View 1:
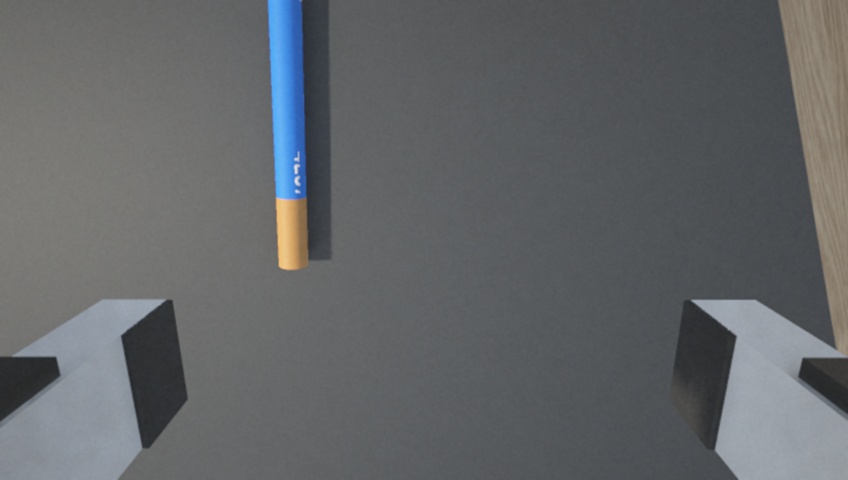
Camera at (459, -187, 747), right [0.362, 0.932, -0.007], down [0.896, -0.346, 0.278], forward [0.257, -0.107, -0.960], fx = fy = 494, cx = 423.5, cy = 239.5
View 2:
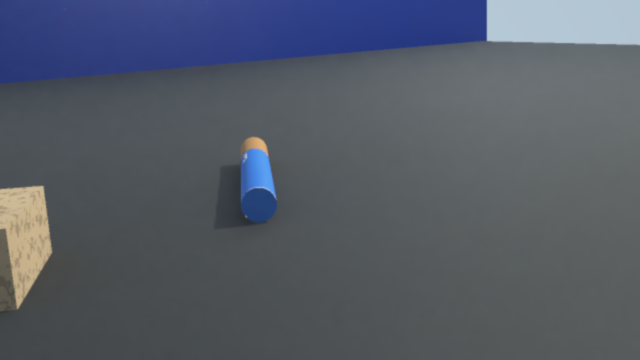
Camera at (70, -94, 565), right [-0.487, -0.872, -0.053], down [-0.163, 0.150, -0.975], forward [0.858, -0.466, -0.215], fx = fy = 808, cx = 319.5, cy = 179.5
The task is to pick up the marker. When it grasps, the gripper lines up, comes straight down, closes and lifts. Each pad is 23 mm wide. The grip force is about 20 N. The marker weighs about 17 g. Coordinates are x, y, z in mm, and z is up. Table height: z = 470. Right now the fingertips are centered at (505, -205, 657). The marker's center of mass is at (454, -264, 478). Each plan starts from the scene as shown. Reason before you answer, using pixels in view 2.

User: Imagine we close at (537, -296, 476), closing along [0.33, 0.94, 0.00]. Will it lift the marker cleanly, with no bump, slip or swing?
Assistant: Open fingertips: (166, 155) and (323, 142)
Their height above the table: 6 mm
Way in: clear.
Between the pads: nothing. They close 8 mm to the side of it.
Answer: No.

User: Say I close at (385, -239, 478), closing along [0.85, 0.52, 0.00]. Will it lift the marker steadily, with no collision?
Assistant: Open fingertips: (179, 198) and (371, 216)
Their height above the table: 8 mm
Way in: clear.
The fingers overlap it by 8 mm from their tips.
They meet a corner or a slope.
That's too steep for friction to hold.
Answer: No

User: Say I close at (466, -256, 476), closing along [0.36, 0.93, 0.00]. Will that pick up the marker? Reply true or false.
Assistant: Open fingertips: (138, 183) and (324, 168)
Their height above the table: 6 mm
Way in: clear.
The fingers overlap it by 10 mm from their tips.
Width at the pads: 16 mm
Once gripped, the pads press on it head-on.
Weight: about 17 g
Center of mass: (255, 173), 9 mm horizontally from the middle of where it's gripped
The pads can hold that.
Answer: true

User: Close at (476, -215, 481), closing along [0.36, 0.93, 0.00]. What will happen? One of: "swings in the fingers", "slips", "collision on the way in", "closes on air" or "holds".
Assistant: Open fingertips: (54, 182) and (248, 166)
Their height above the table: 11 mm
Way in: a finger hits the marker at (255, 161).
Answer: collision on the way in

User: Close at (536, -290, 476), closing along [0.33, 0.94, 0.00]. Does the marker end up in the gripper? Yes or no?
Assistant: Open fingertips: (158, 156) and (316, 143)
Their height above the table: 6 mm
Way in: clear.
Between the pads: nothing. They close 5 mm to the side of it.
Answer: No

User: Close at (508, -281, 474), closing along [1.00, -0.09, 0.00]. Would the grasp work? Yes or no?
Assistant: Open fingertips: (219, 150) and (274, 176)
Their height above the table: 4 mm
Way in: a finger hits the marker at (254, 157).
Answer: No
